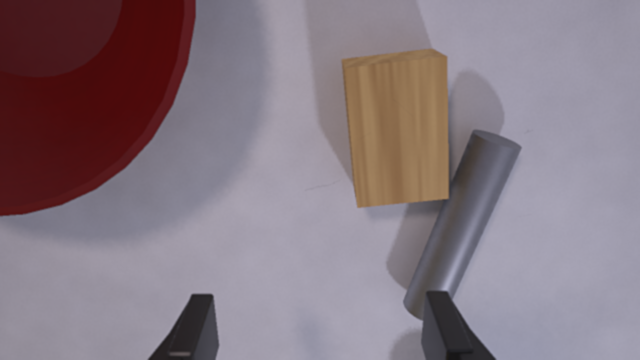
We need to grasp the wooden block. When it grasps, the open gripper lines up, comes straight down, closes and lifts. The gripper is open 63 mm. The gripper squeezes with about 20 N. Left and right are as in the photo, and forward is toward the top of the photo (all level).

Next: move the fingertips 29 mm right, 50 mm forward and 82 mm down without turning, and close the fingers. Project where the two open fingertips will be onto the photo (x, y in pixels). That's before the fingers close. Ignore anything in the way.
[312, 99] and [459, 98]

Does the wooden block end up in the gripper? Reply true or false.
true

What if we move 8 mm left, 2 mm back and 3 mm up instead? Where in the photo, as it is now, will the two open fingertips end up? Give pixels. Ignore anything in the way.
[190, 332] and [398, 330]

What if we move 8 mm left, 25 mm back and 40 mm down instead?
[221, 305] and [376, 303]

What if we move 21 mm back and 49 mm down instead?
[243, 283] and [394, 281]

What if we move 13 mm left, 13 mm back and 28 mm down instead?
[198, 299] and [367, 297]

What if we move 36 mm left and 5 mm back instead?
[102, 334] and [306, 332]
